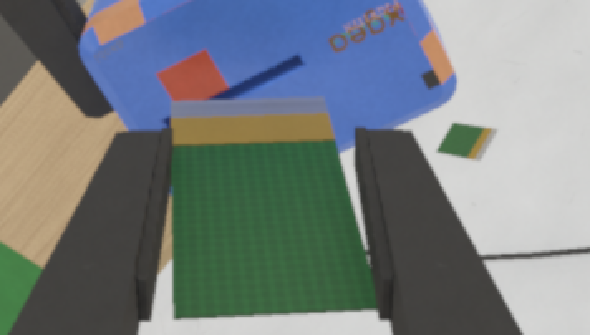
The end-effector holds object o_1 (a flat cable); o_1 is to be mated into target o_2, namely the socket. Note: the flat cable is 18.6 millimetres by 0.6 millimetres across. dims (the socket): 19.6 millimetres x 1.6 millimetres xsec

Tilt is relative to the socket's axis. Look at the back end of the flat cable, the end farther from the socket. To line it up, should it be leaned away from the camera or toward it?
Toward it
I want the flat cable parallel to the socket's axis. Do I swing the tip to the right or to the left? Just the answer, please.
Right
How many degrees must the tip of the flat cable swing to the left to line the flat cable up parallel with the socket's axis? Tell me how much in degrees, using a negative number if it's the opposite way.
-4
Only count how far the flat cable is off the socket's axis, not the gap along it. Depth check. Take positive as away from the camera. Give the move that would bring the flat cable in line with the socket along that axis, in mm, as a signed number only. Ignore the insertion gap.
+2.0
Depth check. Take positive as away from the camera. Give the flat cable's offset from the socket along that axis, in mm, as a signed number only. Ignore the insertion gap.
-2.0
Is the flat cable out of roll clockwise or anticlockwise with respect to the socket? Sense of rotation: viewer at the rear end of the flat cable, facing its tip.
Clockwise
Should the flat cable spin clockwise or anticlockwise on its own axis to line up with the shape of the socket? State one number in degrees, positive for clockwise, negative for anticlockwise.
-29
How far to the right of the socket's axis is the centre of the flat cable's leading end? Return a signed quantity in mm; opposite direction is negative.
1.8
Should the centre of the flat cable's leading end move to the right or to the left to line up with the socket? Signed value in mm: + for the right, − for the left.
-1.8
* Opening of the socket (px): (232, 94)
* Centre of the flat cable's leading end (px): (247, 101)
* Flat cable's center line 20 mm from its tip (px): (260, 194)
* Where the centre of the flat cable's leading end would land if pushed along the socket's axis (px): (247, 80)
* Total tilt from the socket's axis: 5 degrees
